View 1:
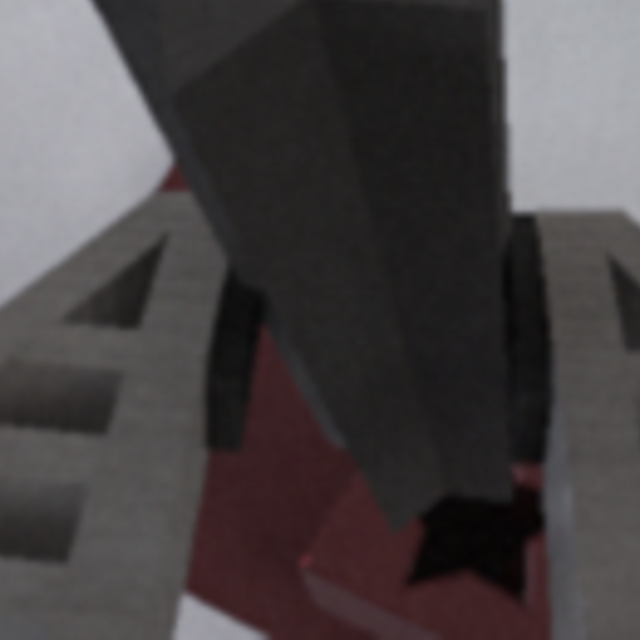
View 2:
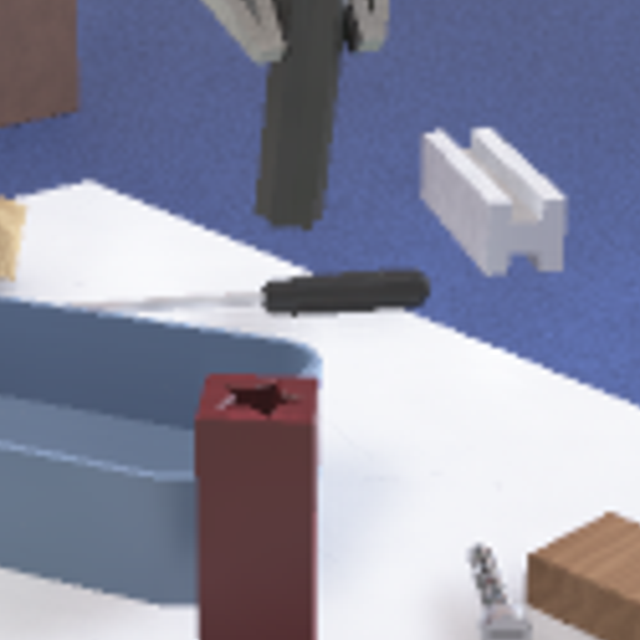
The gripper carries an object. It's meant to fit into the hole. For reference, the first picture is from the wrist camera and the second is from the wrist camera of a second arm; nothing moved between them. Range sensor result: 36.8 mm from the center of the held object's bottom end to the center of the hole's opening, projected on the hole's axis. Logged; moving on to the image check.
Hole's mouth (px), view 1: (479, 518)
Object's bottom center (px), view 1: (430, 442)
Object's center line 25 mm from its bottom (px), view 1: (408, 362)
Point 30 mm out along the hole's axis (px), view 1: (505, 477)
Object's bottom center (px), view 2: (289, 220)
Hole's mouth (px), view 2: (258, 396)
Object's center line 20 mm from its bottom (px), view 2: (299, 118)
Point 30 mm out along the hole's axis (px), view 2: (258, 254)
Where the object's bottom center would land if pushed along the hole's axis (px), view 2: (287, 396)
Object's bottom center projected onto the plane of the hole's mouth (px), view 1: (415, 499)

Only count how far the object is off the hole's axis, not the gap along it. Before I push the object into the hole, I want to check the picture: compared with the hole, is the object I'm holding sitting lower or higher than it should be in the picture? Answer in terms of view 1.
higher

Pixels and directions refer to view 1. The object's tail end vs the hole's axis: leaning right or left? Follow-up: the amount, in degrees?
5° left

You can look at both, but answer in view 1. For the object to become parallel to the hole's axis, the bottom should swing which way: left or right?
Left

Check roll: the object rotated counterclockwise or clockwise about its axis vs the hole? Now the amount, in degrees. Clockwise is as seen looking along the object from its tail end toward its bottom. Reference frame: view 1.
25° counterclockwise

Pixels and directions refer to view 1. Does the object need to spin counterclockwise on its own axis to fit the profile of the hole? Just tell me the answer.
No

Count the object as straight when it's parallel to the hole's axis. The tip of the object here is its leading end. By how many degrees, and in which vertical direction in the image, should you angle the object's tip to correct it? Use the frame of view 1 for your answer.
2° up

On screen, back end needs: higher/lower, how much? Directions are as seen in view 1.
Lower, 2°
